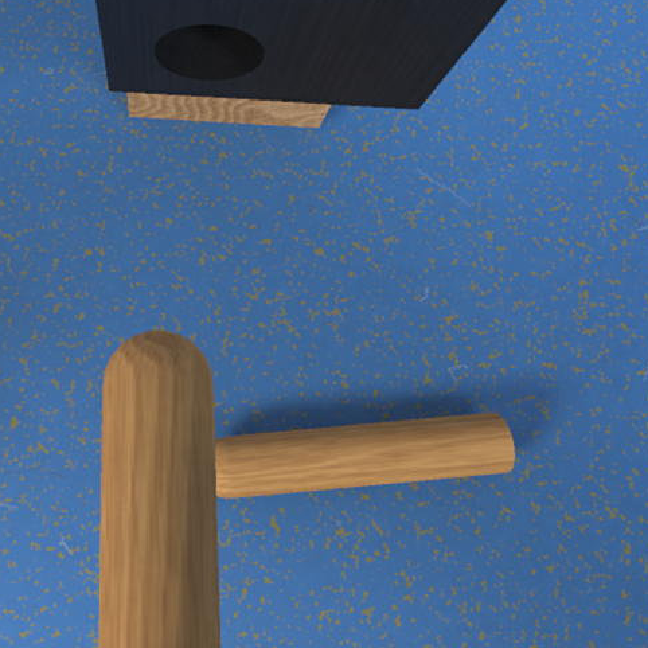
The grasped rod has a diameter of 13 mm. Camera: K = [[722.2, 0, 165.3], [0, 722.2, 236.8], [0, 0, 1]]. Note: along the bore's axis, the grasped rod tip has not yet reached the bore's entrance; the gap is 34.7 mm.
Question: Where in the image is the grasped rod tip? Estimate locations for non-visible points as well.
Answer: [157, 331]
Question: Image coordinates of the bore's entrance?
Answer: [208, 54]
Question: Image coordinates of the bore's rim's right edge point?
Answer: [264, 57]
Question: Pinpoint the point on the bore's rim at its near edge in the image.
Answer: [211, 24]
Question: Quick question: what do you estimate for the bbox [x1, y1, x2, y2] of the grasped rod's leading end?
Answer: [147, 329, 168, 333]
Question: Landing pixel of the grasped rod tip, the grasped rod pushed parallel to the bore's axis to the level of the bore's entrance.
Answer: [174, 67]
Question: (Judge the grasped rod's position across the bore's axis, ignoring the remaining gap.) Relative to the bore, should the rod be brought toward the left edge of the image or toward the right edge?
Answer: It should be brought toward the right edge.
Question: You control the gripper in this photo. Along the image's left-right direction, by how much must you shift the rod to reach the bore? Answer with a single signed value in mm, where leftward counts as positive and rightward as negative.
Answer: -4 mm
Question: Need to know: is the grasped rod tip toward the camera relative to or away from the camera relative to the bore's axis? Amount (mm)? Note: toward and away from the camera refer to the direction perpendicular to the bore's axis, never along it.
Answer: away, 4 mm
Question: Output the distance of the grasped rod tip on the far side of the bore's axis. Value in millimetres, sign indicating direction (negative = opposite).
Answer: 4
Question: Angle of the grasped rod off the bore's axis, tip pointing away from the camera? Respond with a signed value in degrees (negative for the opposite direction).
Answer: 0.7
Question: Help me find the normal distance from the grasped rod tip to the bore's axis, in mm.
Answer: 6 mm
